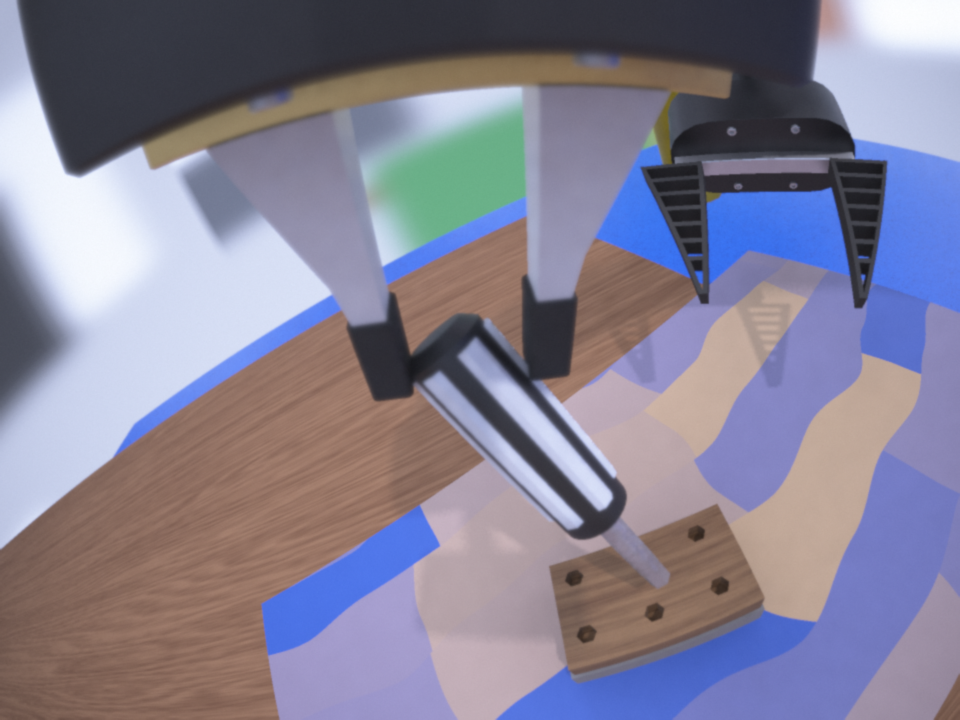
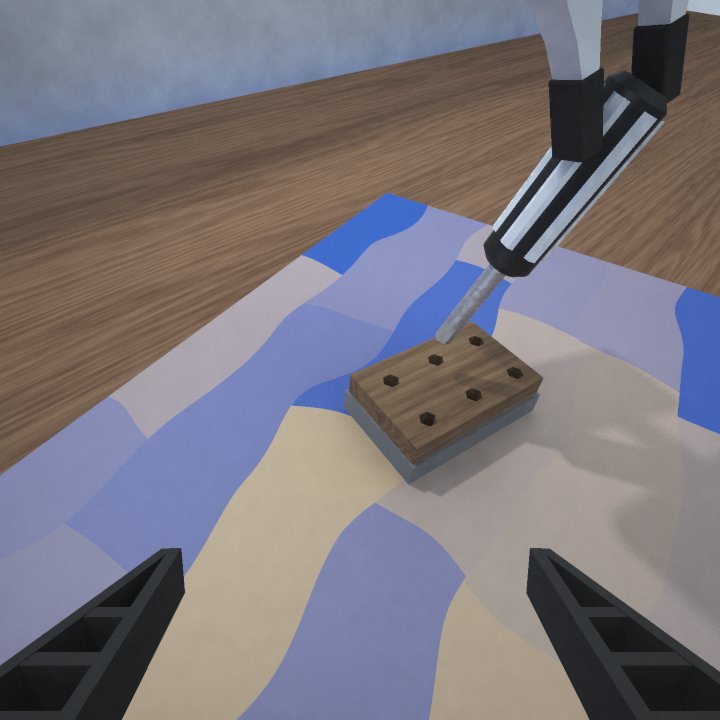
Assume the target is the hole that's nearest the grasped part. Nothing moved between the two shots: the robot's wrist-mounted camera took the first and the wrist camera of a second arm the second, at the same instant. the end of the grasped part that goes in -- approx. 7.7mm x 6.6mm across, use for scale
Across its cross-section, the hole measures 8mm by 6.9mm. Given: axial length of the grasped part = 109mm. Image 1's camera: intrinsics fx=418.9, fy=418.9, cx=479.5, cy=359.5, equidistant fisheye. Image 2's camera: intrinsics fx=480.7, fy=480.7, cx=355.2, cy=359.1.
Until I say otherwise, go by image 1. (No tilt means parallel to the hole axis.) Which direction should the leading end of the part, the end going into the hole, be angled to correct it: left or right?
left

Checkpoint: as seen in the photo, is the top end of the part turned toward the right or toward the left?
left

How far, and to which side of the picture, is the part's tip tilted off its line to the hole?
19.3° to the right

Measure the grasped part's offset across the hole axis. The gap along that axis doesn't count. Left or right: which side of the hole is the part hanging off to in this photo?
right

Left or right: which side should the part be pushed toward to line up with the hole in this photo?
left

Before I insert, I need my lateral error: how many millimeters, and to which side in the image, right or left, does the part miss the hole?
3.9 mm, right

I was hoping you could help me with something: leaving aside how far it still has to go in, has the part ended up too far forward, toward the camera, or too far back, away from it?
back

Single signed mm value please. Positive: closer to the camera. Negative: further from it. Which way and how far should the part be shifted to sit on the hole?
5.3

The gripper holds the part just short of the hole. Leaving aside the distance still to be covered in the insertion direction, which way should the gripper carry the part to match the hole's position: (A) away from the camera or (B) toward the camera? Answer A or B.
B

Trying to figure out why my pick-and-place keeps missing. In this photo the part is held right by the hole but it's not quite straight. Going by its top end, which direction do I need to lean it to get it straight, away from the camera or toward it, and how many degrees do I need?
Toward the camera, 10.3°
